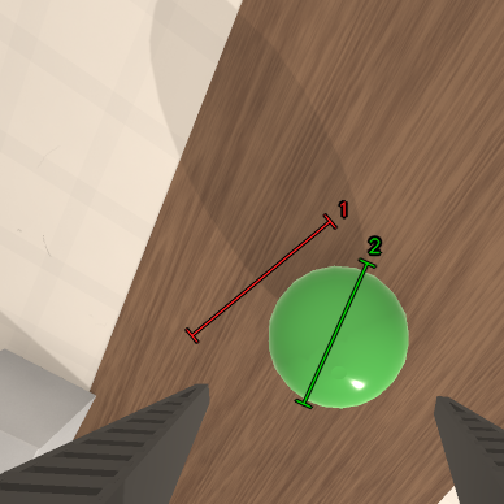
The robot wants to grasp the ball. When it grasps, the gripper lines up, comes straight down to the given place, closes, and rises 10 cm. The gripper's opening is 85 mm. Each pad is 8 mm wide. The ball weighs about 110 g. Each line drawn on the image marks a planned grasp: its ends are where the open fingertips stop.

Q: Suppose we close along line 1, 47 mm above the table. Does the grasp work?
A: No.
